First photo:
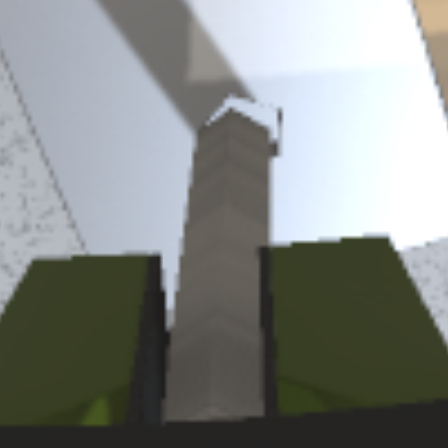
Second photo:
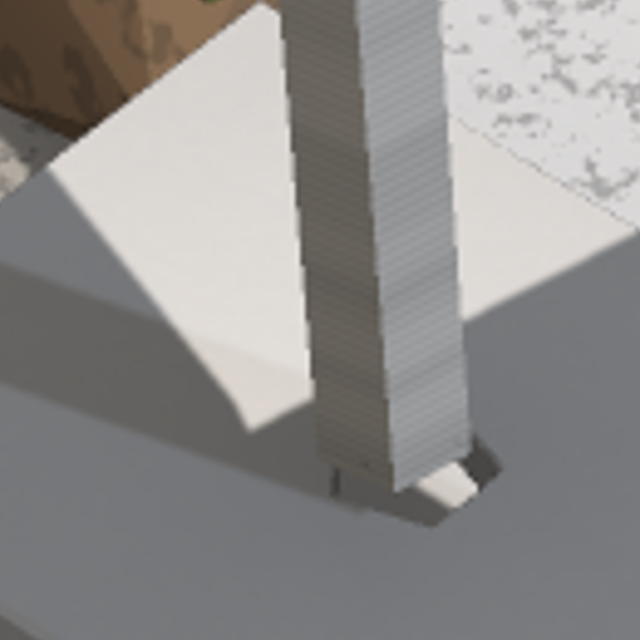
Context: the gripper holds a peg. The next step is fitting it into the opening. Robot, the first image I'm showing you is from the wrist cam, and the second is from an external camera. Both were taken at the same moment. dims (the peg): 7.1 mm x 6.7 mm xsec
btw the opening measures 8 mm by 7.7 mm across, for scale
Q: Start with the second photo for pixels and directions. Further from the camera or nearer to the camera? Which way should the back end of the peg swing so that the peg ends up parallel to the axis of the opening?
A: nearer

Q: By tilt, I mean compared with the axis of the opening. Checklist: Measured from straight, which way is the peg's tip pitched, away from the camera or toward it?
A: The tip is pitched 3° toward the camera.

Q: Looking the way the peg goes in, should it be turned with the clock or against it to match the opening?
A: Against it

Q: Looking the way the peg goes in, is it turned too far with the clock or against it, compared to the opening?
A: With it

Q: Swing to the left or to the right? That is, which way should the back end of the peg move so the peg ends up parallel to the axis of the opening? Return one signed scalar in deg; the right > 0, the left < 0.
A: 4
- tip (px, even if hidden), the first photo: (234, 139)
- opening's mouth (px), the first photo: (243, 132)
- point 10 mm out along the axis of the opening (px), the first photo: (244, 185)
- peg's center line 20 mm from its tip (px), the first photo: (228, 238)
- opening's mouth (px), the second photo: (410, 461)
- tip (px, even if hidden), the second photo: (395, 447)
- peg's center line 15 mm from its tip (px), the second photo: (375, 201)
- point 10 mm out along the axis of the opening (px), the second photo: (413, 307)
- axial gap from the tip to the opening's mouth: 1.4 mm
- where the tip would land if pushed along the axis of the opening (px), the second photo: (394, 468)
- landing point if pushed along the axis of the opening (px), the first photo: (234, 133)

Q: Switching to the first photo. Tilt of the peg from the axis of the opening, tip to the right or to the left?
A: right

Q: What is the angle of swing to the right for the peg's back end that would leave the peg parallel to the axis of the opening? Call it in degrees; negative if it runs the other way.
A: 2
